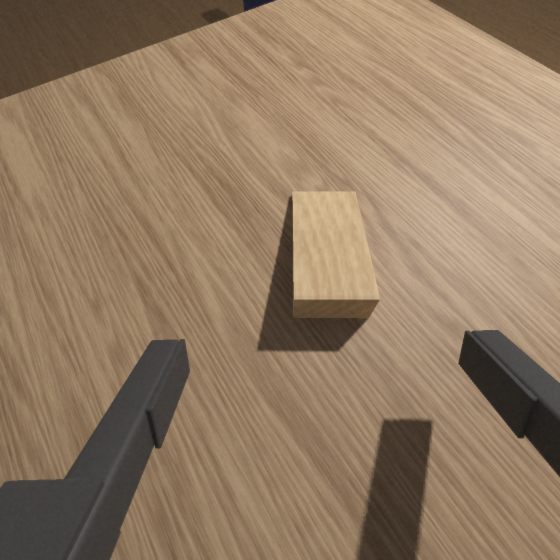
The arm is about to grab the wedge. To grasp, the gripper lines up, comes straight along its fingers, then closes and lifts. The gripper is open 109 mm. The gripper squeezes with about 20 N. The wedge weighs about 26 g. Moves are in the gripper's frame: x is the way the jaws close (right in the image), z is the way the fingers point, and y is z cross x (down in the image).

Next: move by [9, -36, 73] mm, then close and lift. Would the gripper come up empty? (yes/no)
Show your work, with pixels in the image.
Open fingertips: [226, 223] and [422, 216]
Their height above the table: 13 mm
Way in: clear.
The fingers overlap it by 12 mm from their tips.
Width at the pads: 38 mm
Once gripped, the pads press on it head-on.
Weight: about 26 g
Center of mass: [329, 259]
The pads can hold that.
Answer: no
